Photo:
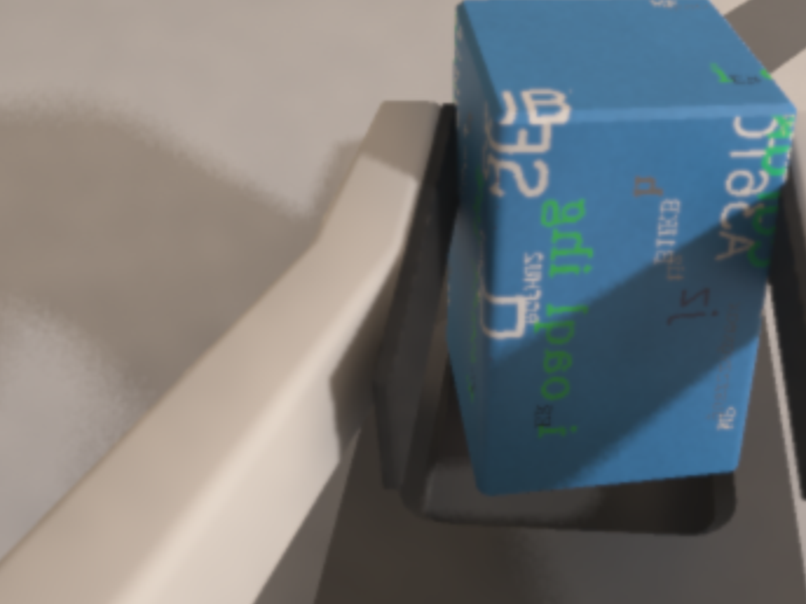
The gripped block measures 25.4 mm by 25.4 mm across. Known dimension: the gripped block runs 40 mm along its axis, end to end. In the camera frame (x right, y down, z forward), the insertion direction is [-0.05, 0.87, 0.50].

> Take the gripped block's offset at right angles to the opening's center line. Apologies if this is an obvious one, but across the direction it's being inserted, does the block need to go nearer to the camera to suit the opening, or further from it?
further
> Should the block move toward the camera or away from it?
away
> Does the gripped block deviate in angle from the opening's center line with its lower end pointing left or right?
Left
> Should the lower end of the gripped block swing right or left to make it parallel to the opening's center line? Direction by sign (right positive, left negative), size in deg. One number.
1.7
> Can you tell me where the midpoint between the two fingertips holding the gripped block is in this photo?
x=609, y=154
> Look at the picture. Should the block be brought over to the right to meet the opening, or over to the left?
left
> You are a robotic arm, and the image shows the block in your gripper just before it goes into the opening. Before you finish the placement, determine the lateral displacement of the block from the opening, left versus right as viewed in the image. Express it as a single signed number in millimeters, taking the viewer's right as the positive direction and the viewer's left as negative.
+1.1 mm
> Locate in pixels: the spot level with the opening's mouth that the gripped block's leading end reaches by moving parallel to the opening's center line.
x=582, y=423
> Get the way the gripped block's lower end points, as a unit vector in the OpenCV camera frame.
[-0.08, 0.88, 0.46]
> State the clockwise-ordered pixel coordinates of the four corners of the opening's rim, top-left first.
x=451, y=320, x=703, y=332, x=719, y=522, x=414, y=507
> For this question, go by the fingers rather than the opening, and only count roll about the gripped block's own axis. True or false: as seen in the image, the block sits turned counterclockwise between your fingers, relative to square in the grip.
True
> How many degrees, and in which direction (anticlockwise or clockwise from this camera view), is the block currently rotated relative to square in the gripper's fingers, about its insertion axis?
14.1°, anticlockwise
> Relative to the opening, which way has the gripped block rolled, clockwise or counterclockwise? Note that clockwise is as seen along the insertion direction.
Counterclockwise
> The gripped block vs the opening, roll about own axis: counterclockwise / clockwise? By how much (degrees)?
13.9° counterclockwise
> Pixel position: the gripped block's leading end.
x=583, y=402
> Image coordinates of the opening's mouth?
x=572, y=411
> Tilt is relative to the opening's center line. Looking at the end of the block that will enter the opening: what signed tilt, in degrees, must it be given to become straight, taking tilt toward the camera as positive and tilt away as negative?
-2.1°
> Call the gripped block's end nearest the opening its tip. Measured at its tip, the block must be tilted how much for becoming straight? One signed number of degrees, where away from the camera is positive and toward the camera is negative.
+2.1°
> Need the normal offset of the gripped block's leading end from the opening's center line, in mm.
2.0
